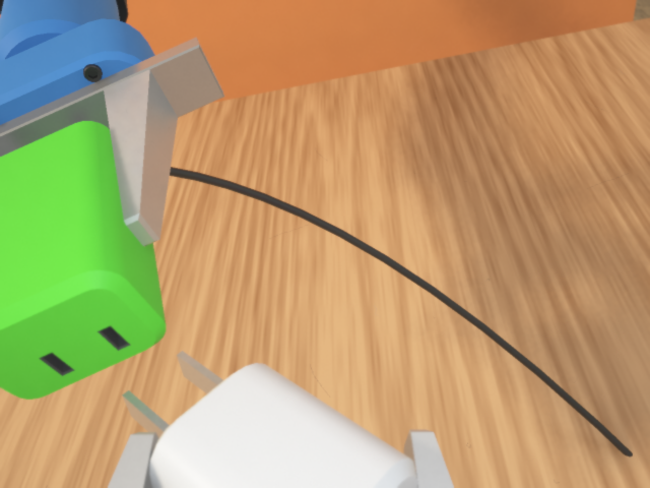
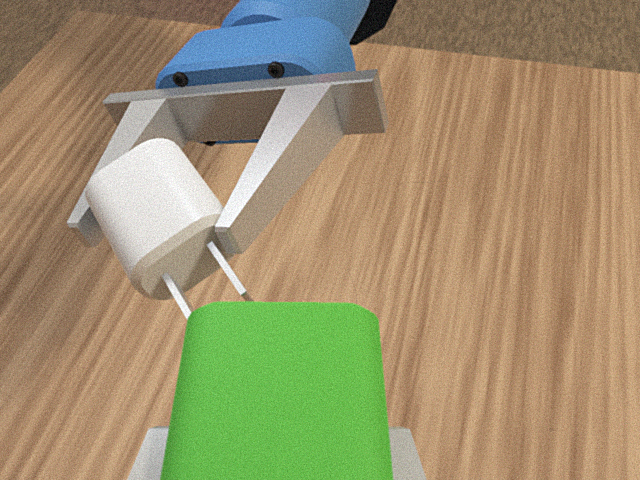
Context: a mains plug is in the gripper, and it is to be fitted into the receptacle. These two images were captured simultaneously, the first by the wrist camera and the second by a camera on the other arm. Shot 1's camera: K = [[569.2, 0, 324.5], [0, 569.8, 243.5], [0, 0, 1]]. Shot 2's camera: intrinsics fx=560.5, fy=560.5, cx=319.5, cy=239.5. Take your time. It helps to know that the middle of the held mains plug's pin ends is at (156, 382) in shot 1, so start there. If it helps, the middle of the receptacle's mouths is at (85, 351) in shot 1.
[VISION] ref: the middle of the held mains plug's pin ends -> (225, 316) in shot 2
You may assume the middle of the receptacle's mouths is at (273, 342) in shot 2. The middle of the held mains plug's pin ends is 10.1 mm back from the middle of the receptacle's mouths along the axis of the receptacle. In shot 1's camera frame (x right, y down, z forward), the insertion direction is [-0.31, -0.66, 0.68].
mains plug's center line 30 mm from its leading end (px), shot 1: (259, 464)
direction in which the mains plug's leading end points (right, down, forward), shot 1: [-0.75, -0.32, 0.58]
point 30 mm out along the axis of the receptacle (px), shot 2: (278, 233)
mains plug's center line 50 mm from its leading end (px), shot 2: (141, 184)
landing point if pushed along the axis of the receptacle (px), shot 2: (220, 356)
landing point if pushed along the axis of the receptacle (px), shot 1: (151, 342)

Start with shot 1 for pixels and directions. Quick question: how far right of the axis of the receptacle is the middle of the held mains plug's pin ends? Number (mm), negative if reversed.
12.8

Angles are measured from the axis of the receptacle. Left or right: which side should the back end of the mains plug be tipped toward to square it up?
Left

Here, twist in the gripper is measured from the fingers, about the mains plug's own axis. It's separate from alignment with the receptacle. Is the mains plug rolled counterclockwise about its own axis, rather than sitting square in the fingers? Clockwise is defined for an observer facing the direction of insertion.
yes

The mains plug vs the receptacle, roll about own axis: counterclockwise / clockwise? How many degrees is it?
clockwise, 17°

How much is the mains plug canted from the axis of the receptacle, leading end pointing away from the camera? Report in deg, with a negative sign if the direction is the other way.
17

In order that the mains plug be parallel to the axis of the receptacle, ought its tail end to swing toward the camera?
no

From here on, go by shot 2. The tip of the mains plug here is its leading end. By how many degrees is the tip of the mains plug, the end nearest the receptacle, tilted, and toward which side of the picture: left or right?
33° to the right

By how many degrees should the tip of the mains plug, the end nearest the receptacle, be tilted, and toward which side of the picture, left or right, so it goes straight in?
33° to the left
